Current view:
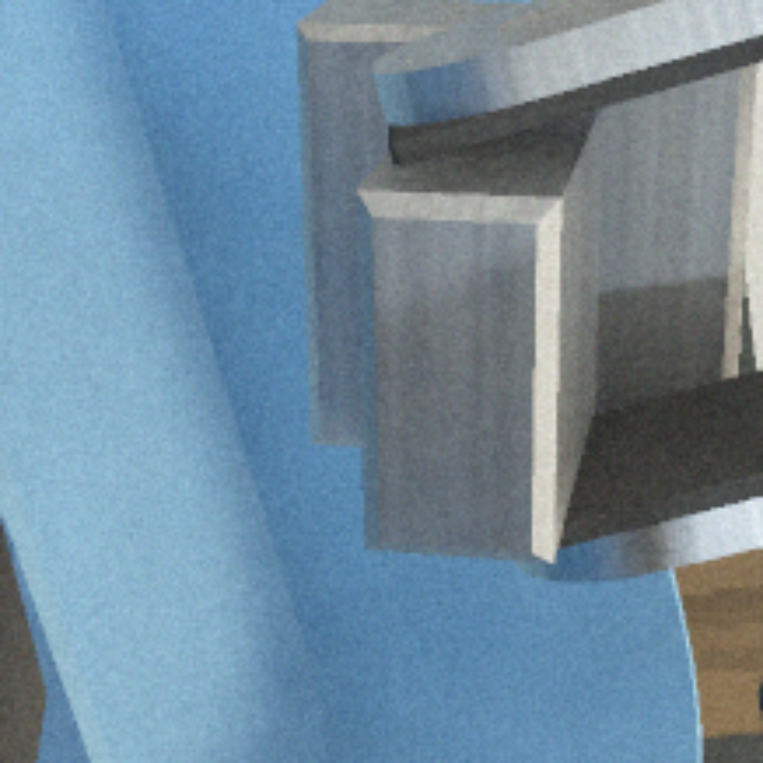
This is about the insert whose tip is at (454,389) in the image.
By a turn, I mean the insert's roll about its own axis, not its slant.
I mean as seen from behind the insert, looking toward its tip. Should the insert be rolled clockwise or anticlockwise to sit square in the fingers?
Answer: clockwise

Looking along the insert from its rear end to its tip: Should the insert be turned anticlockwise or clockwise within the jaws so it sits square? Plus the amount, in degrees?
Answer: 16 deg clockwise

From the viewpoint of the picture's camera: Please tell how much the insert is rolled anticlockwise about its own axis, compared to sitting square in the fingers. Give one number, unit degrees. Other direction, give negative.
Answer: -16

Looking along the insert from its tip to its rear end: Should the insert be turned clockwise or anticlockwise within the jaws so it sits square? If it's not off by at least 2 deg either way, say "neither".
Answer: anticlockwise
